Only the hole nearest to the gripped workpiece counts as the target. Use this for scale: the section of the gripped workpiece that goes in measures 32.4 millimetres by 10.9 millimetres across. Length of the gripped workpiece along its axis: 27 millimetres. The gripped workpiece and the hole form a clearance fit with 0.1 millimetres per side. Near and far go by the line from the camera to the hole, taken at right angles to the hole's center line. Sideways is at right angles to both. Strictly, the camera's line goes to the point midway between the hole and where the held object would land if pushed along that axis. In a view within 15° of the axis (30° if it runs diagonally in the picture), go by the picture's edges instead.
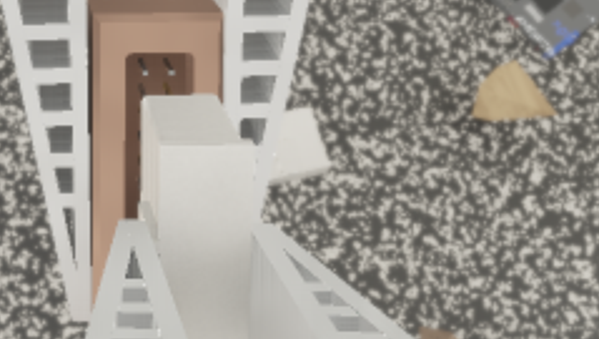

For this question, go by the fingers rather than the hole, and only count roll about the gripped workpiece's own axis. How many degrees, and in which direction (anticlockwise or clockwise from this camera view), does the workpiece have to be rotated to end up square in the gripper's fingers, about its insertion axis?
3°, clockwise
